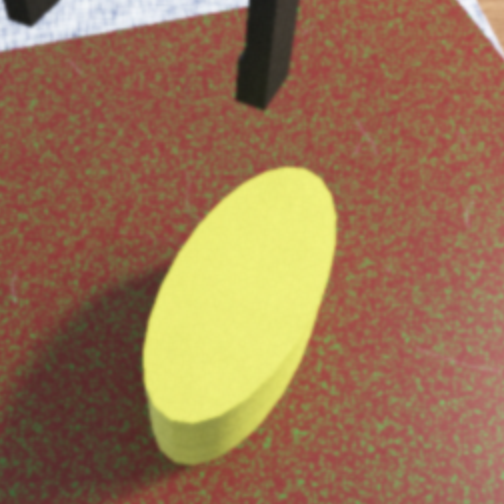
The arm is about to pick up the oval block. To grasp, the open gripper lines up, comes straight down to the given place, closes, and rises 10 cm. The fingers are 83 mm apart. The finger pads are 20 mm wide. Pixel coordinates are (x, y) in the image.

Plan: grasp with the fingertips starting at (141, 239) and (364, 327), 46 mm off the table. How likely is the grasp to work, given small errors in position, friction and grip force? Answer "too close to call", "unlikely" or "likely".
unlikely
